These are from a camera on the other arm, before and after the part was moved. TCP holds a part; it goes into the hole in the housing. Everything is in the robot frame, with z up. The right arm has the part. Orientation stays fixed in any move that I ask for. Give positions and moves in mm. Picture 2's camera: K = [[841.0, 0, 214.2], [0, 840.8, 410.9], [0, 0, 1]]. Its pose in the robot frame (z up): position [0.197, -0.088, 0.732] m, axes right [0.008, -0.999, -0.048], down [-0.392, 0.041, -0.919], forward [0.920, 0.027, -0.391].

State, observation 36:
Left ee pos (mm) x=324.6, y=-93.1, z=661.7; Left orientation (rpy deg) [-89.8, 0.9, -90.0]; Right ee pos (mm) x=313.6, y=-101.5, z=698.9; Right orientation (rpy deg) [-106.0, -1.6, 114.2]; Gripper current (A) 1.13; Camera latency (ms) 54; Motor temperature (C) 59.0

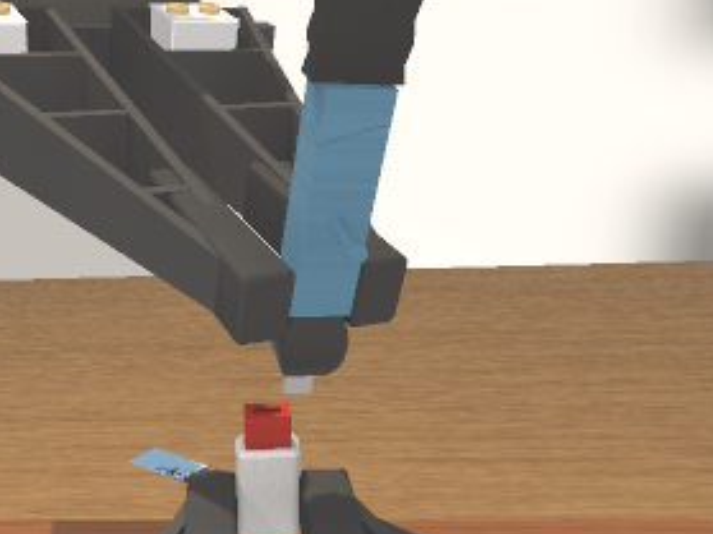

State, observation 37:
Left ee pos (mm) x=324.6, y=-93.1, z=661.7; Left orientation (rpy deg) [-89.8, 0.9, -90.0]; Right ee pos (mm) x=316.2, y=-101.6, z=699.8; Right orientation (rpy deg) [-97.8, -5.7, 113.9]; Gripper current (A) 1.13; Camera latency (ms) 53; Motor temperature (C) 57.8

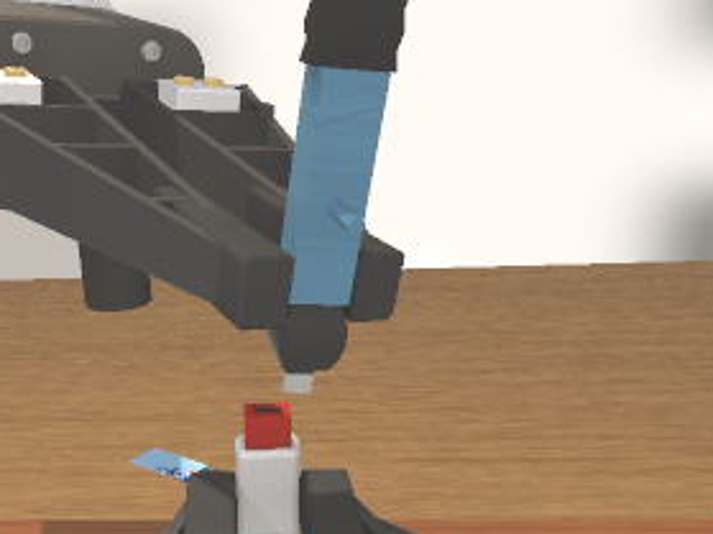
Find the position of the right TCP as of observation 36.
x=313.6, y=-101.5, z=698.9
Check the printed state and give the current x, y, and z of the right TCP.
x=316.2, y=-101.6, z=699.8
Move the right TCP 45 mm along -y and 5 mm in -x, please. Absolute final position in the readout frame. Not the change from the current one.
x=311.2, y=-146.6, z=699.8
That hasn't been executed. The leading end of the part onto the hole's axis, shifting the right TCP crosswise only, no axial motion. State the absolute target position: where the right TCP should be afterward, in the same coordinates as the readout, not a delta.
x=319.3, y=-97.2, z=700.2
